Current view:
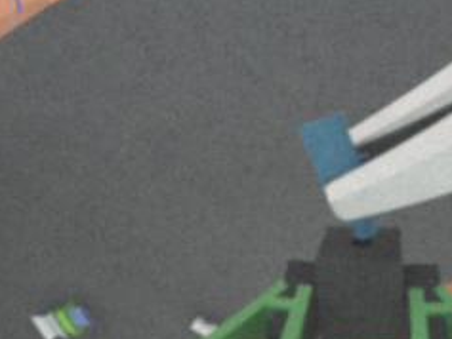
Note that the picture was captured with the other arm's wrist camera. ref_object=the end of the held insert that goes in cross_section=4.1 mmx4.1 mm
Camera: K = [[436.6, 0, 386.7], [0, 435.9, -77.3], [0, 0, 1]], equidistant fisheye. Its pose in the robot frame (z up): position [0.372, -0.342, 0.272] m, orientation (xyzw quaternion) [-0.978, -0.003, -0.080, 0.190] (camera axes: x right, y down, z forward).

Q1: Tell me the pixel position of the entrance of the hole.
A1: (361, 242)
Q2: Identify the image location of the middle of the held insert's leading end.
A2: (367, 234)
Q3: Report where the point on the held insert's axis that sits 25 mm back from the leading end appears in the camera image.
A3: (320, 122)
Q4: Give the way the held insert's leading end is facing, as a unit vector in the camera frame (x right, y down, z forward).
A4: [0.36, 0.89, -0.29]
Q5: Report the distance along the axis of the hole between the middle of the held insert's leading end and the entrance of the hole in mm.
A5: 4 mm
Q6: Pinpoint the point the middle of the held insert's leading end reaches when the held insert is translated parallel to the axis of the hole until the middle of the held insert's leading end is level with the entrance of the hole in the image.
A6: (368, 251)
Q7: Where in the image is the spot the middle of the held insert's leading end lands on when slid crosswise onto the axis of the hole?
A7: (360, 225)
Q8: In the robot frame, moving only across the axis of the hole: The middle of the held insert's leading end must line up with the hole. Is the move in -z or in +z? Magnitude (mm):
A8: -z, 4 mm
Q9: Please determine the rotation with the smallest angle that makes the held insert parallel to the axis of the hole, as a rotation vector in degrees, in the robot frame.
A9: [7, 3, -20]
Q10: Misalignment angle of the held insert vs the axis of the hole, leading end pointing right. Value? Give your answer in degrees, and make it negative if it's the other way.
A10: 20.7
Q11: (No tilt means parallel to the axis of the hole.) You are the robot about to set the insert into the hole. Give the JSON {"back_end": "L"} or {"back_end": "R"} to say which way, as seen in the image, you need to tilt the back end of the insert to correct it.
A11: {"back_end": "R"}
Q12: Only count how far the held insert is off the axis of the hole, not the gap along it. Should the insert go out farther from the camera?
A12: Yes
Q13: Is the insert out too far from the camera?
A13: No
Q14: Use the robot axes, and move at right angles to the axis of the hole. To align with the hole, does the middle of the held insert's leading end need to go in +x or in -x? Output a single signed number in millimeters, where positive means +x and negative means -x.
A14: -1
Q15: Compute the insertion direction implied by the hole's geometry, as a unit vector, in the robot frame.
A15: [0.00, -0.99, -0.13]
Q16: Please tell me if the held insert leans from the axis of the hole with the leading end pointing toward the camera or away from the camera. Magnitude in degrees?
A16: toward, 4.7 deg
